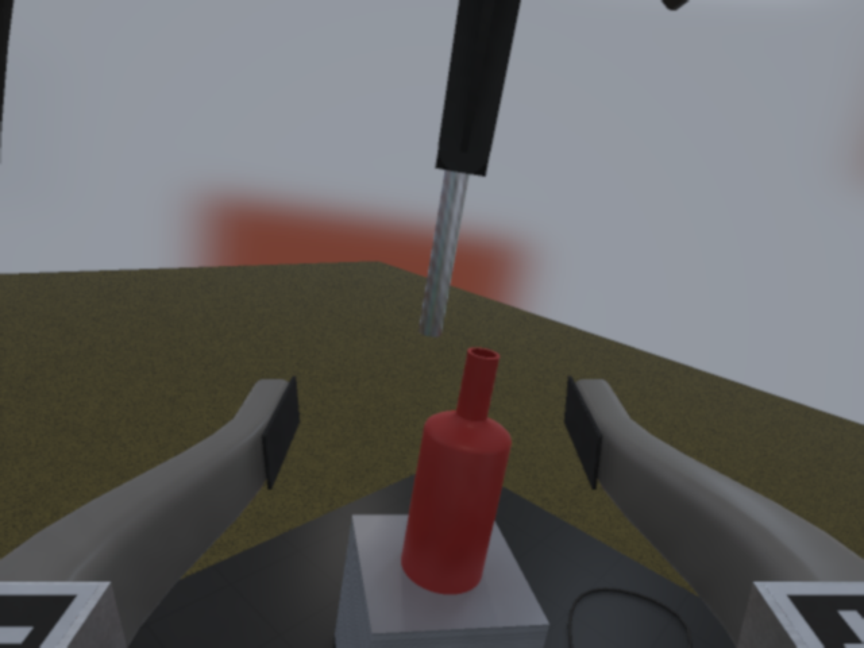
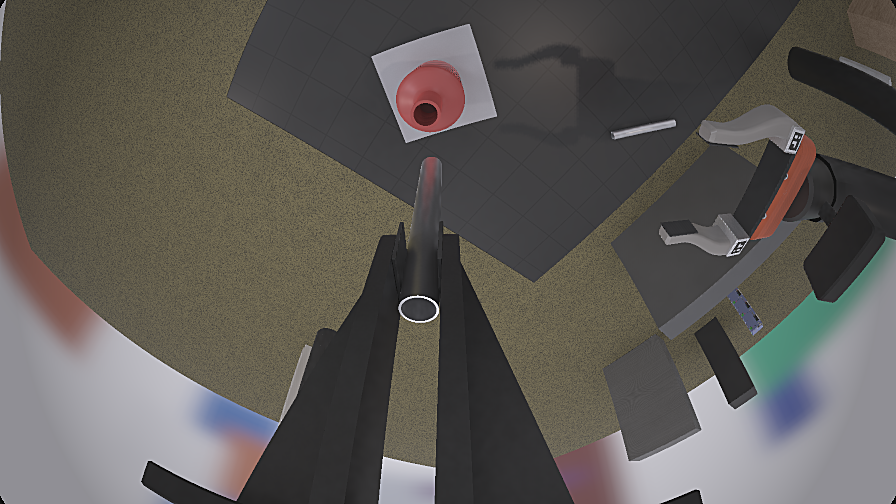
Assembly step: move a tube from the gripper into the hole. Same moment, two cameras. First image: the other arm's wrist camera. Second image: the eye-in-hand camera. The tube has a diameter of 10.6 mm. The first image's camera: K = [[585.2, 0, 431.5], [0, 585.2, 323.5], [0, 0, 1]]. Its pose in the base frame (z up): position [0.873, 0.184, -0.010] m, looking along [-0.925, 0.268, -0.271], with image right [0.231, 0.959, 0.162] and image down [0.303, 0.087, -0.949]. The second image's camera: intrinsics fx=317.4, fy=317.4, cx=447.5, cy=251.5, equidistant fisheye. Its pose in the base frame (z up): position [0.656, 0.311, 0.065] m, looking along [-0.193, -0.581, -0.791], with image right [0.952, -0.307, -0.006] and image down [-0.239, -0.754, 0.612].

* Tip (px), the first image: (429, 332)
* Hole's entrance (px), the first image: (483, 353)
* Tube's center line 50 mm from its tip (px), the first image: (448, 223)
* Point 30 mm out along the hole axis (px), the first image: (496, 290)
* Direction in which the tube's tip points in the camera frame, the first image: [-0.16, 0.95, 0.28]
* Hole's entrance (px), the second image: (425, 114)
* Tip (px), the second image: (431, 166)
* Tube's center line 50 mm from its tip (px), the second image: (426, 217)
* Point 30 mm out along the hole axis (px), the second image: (420, 130)
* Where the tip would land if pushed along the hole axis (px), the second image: (432, 162)
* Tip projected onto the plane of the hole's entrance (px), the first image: (427, 344)

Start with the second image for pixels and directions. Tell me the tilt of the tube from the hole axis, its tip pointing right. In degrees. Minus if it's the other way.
-1

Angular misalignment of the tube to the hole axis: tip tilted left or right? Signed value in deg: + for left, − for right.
1

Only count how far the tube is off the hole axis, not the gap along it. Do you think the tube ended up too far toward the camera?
No

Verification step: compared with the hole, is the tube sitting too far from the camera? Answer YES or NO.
YES

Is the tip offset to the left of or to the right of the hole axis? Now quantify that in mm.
Right, 8.3 mm

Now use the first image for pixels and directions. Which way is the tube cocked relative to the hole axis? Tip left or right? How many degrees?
0°

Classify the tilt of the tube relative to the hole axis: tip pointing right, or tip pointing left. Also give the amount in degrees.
0°
